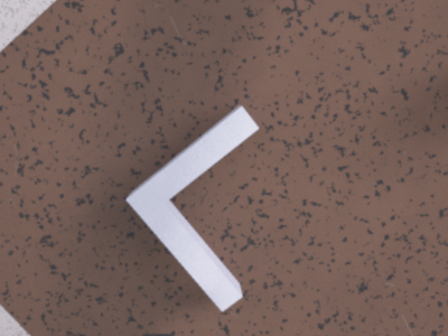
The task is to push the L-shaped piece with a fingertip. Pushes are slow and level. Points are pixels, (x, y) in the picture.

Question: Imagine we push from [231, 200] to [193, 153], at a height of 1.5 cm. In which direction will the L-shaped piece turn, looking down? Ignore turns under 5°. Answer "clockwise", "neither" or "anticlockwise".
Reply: anticlockwise
